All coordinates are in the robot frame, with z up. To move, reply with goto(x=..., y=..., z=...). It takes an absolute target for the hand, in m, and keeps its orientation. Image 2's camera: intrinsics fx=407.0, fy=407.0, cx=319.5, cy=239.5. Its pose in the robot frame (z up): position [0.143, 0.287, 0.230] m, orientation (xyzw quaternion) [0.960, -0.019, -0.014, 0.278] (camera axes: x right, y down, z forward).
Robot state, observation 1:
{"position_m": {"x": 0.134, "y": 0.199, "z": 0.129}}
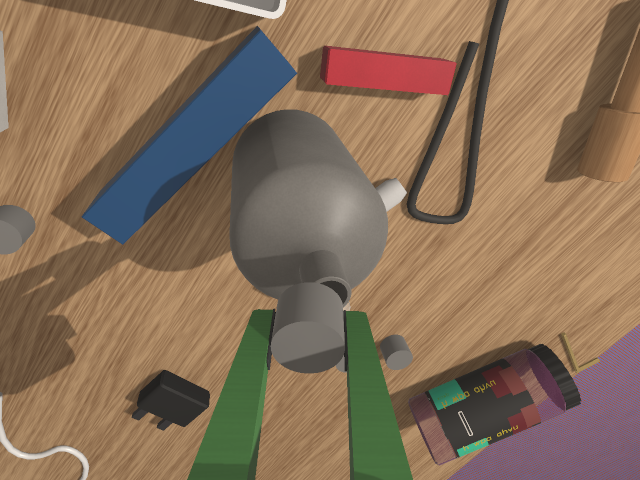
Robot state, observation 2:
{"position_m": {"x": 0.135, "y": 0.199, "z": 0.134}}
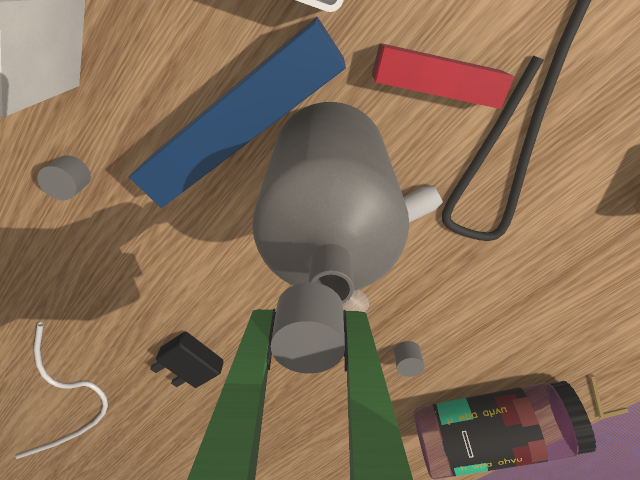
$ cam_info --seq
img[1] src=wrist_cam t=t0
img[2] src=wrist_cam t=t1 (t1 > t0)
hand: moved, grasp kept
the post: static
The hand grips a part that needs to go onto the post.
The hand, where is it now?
{"x": 0.135, "y": 0.199, "z": 0.134}
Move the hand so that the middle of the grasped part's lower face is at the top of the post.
goto(x=0.142, y=0.199, z=0.125)
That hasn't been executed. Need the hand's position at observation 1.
{"x": 0.134, "y": 0.199, "z": 0.129}
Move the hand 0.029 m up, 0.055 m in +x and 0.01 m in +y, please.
goto(x=0.190, y=0.209, z=0.163)
